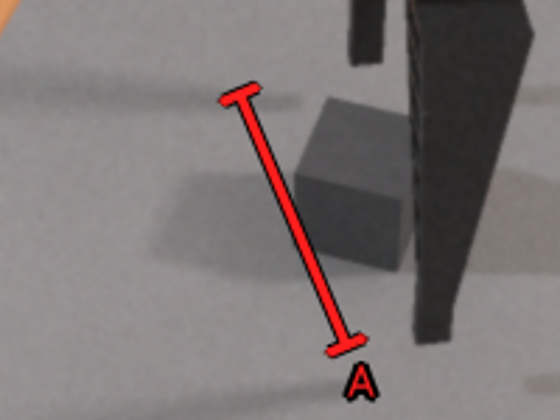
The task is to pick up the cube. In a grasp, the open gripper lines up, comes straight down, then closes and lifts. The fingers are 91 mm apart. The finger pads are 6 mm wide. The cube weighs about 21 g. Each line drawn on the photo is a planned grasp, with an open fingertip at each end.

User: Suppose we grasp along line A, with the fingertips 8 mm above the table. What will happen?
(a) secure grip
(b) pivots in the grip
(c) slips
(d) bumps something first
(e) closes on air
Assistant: c
